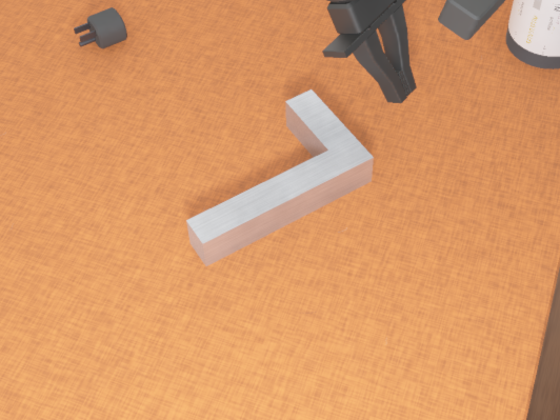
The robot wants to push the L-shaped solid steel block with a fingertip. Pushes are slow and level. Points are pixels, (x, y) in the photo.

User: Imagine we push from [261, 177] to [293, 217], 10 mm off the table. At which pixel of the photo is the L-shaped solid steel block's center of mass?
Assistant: [293, 179]

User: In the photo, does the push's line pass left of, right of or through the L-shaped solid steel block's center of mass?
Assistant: Left of it

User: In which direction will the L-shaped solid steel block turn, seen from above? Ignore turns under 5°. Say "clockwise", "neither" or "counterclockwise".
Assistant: counterclockwise
